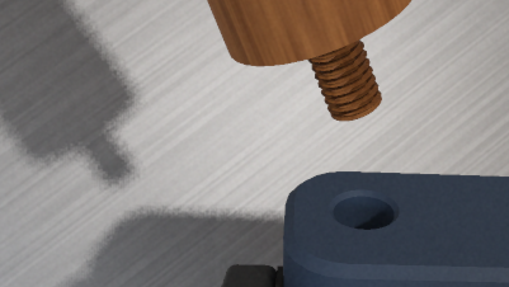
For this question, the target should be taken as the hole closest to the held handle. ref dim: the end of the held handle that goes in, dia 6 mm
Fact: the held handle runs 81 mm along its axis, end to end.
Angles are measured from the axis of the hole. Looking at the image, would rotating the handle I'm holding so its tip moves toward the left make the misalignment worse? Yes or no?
No

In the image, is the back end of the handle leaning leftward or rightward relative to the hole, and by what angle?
Leftward, 22°

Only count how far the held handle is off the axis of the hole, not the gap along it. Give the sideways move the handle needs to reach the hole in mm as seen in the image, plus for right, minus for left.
+1 mm
